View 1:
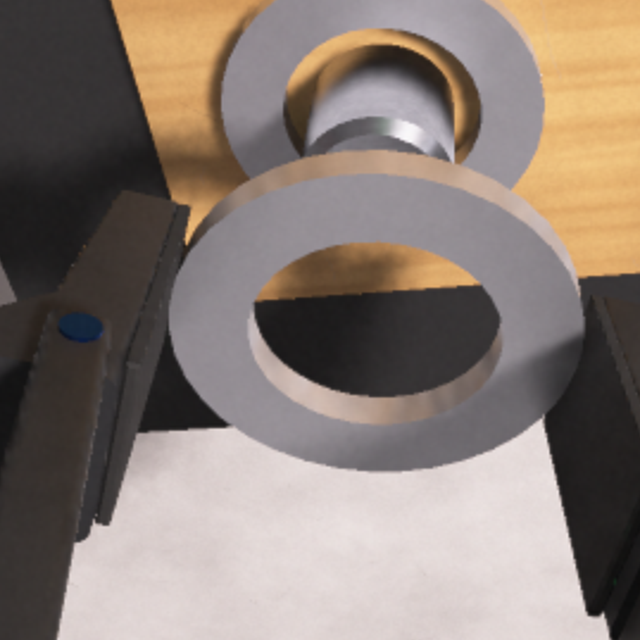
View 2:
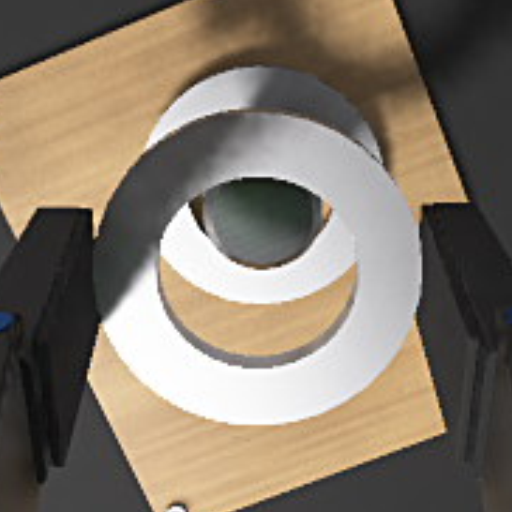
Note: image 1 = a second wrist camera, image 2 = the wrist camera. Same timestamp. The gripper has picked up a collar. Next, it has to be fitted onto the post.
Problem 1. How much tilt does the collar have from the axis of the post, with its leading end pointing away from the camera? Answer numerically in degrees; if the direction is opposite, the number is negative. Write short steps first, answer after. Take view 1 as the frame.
Leading end at (377, 312)
10 mm back along its center line: (374, 364)
If it were straight, that would be at (373, 364)
The difference has a component of 0.6 px away from the camera
At about 5.29 px/mm, that's 0.6 / 5.29 = 0.1 mm
Its tail end leans asin(0.1 / 10) = 1° that way, so its leading end points towards the camera
So: -1

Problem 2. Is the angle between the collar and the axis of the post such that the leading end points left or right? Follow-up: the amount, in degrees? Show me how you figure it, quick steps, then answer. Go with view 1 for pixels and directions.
Leading end at (377, 312)
10 mm back along its center line: (374, 364)
If it were straight, that would be at (373, 364)
The difference has a component of 0.3 px right
At about 7.49 px/mm, that's 0.3 / 7.49 = 0.0 mm
Its tail end leans asin(0.0 / 10) = 0° that way
So: 0 deg
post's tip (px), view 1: (376, 189)
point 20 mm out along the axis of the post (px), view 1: (370, 271)
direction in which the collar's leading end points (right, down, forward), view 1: [0.04, -0.61, 0.79]
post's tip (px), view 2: (262, 215)
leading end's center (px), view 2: (257, 265)
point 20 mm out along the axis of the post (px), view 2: (263, 247)
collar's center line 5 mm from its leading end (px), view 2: (257, 274)
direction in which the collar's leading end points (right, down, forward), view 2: [0.00, -0.22, 0.97]
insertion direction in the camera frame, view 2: [-0.01, -0.23, 0.97]
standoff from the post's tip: 28.8 mm
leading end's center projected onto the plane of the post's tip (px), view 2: (256, 217)
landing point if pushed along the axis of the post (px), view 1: (384, 189)

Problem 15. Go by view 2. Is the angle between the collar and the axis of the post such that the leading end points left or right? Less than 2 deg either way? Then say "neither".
neither

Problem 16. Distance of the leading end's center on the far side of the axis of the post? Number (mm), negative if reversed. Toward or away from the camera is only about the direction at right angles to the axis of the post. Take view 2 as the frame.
0.3
